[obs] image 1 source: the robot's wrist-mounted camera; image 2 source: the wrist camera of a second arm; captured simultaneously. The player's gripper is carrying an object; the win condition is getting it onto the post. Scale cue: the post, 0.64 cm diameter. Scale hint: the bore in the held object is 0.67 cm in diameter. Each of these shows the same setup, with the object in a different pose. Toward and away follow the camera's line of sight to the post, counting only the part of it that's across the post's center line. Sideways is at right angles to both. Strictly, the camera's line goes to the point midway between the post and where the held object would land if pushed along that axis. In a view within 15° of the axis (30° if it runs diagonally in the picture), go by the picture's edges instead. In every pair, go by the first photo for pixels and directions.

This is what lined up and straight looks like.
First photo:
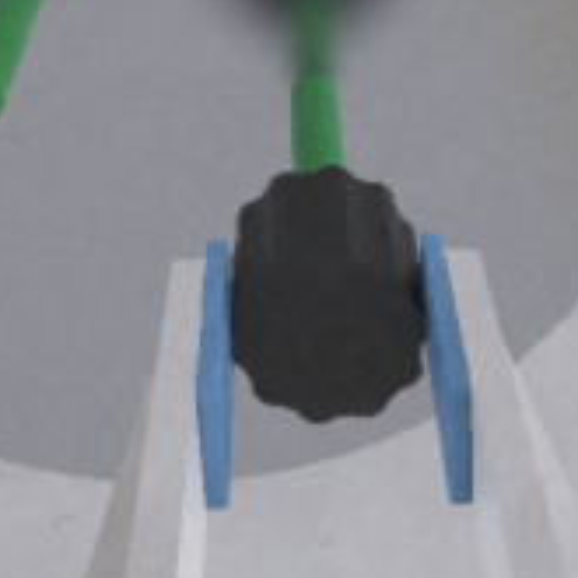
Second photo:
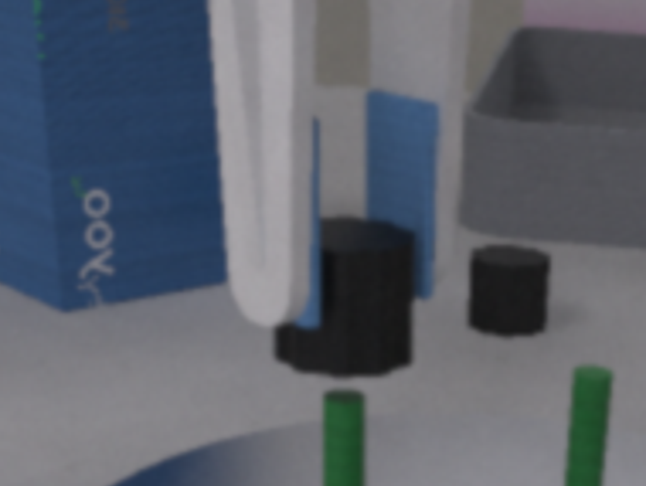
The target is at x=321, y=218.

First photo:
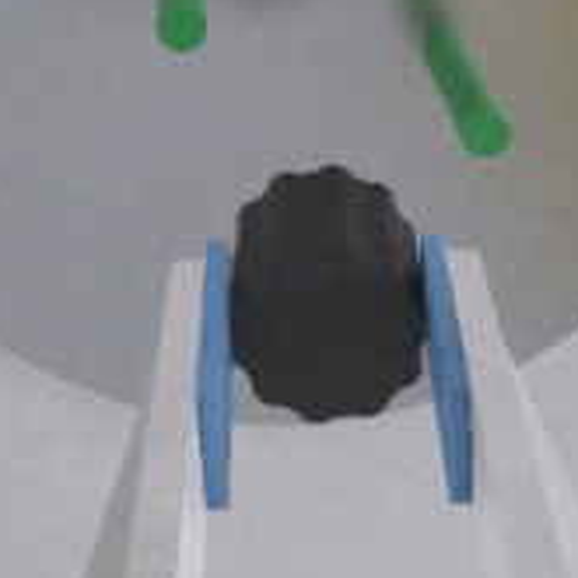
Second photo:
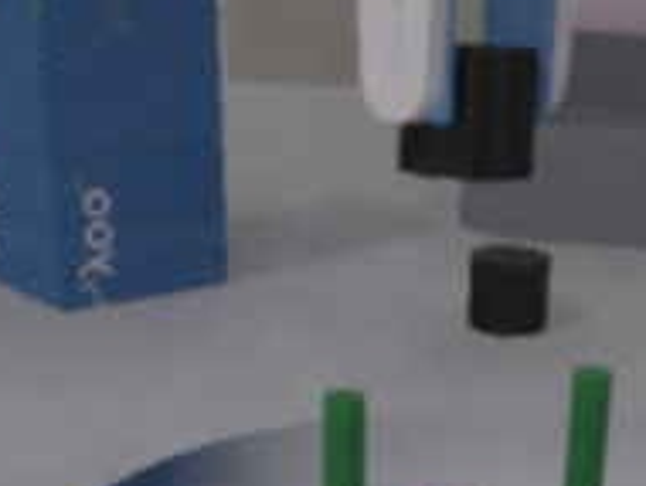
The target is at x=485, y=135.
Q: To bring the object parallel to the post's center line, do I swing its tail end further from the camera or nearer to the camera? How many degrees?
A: 3° nearer
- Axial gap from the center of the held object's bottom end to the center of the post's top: 29.5 mm

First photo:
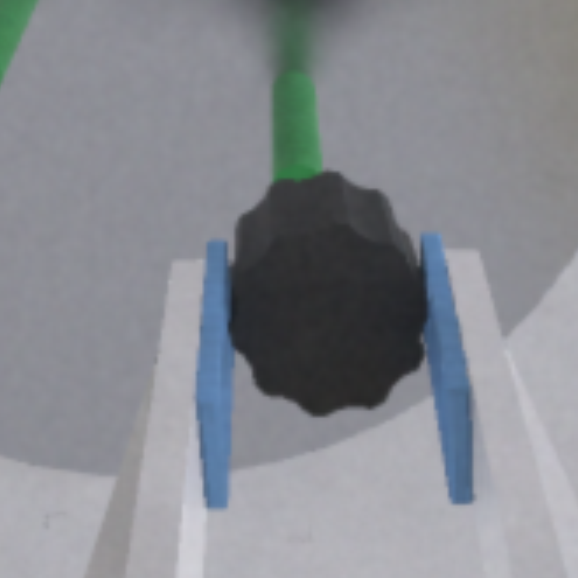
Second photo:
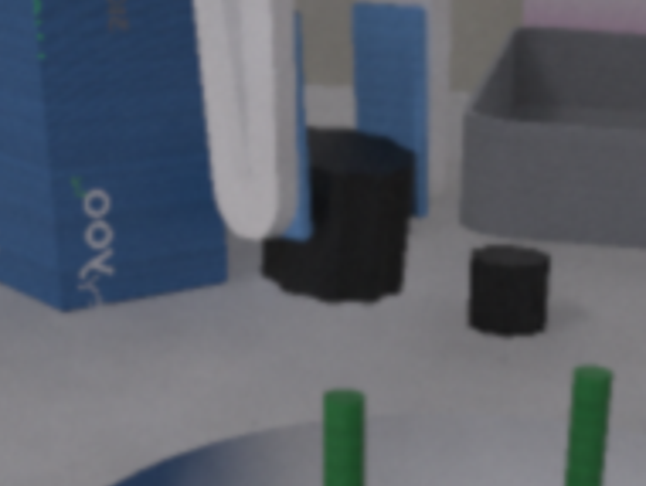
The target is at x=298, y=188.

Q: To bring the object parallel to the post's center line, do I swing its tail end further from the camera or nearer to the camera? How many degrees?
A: 7° further
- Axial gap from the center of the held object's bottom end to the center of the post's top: 18.2 mm

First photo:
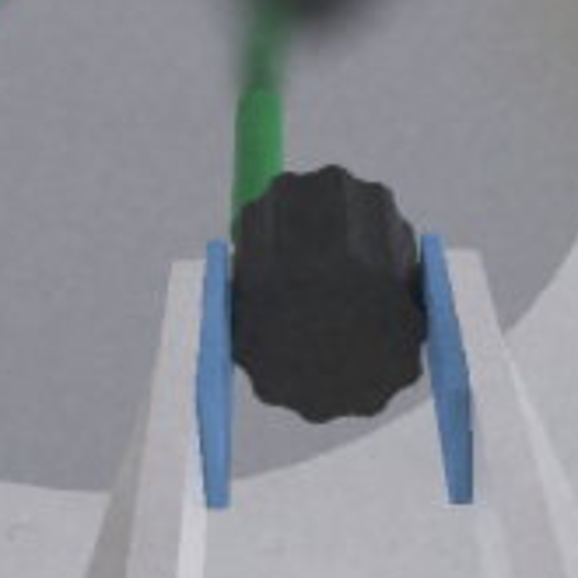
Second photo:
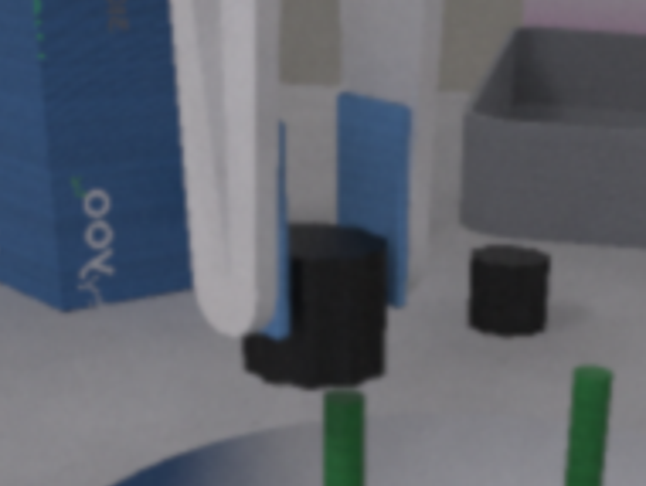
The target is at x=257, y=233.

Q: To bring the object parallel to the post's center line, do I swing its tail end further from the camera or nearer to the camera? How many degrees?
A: 0°
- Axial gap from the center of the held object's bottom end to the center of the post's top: 6.7 mm
